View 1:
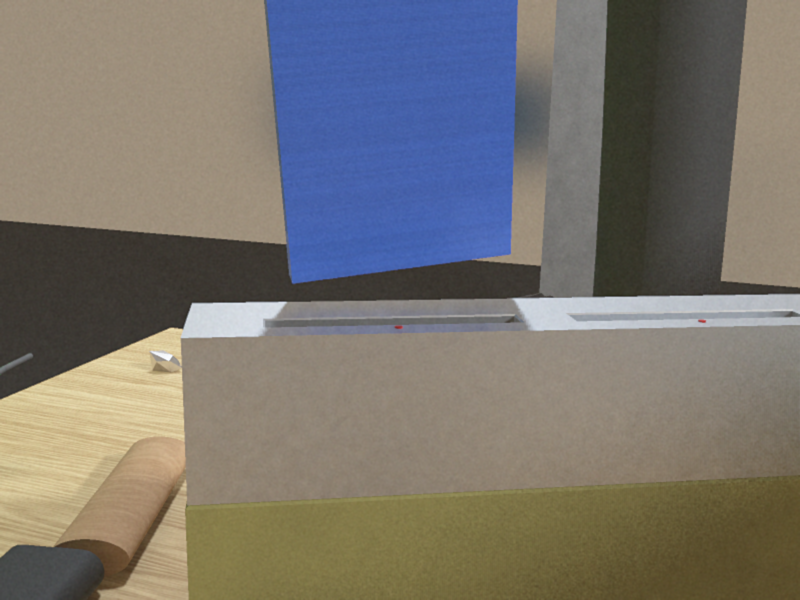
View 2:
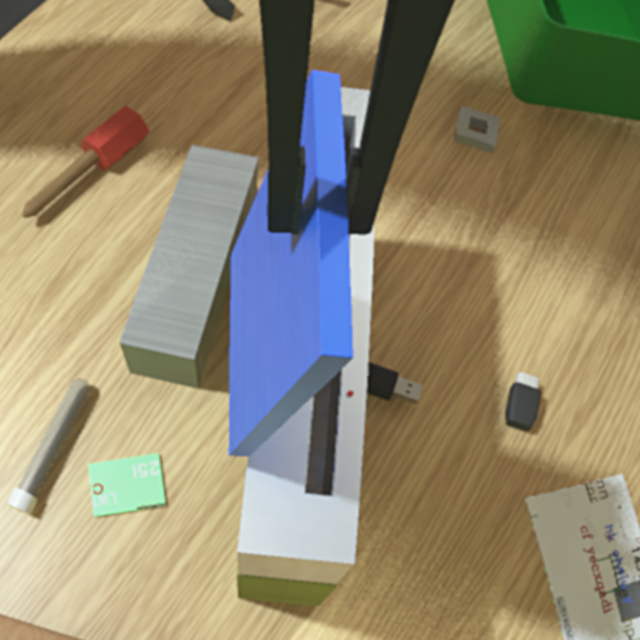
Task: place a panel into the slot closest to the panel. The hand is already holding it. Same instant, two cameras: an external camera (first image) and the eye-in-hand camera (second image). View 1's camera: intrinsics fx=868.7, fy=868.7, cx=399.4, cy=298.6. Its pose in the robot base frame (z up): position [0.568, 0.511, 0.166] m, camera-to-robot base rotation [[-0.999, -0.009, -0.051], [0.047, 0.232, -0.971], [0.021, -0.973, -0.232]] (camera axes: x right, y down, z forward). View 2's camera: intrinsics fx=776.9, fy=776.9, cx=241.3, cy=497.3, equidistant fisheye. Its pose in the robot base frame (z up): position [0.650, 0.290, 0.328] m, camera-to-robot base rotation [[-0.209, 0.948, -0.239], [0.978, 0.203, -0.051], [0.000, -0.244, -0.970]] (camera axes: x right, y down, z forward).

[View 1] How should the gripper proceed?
Tilt the panel's top 3° to the right and 12° away from the viewer, pivoting on its lower end. Turn it 6° clockwise, as seen from its top. Move the panel 1.7 mm to the left and 27.9 mm toward the viewer. Then guide it straight in.
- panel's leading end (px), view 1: [402, 264]
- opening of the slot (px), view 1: [394, 320]
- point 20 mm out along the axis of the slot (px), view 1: [396, 242]
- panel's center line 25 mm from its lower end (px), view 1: [399, 180]
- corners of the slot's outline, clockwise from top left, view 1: [264, 318], [514, 314], [522, 322], [264, 327]
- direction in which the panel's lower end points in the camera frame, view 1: [0.03, 0.90, 0.43]
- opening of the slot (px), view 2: [327, 390]
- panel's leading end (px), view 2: [239, 351]
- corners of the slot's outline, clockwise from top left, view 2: [321, 296], [346, 299], [332, 495], [305, 492]
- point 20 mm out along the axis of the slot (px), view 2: [334, 364]
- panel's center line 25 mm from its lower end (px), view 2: [257, 321]
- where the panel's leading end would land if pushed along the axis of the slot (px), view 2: [239, 363]
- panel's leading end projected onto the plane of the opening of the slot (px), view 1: [401, 295]
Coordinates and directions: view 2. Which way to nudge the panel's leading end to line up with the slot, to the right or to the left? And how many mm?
27.4 mm right
